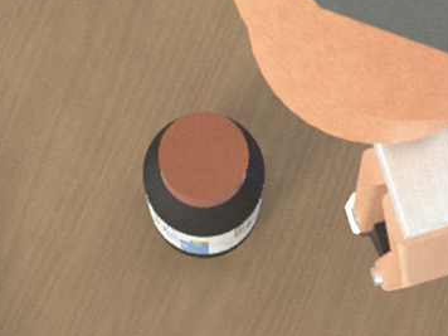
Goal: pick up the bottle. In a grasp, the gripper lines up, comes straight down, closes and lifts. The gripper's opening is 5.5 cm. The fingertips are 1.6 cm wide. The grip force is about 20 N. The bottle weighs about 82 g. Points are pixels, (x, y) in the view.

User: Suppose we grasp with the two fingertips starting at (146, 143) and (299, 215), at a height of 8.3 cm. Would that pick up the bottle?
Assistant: Yes
